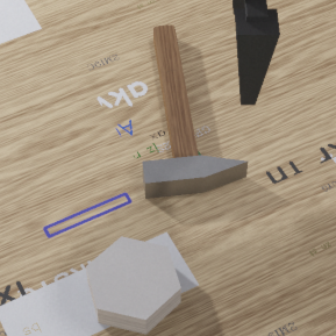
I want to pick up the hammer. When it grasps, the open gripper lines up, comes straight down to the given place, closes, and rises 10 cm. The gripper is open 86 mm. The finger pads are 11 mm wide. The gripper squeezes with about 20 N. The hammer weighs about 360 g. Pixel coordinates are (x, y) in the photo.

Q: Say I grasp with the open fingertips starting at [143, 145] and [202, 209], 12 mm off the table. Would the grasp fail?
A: No.
